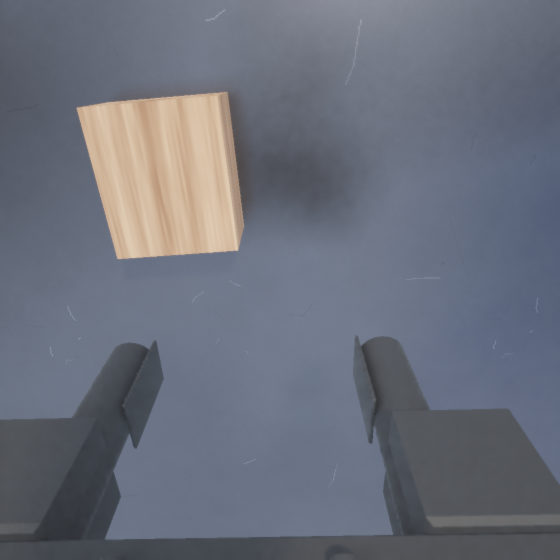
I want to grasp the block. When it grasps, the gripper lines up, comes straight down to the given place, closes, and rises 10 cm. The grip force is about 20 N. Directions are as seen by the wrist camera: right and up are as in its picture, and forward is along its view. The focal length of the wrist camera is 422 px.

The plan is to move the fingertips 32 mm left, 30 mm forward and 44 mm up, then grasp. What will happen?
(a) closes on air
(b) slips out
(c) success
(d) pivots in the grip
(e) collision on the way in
c
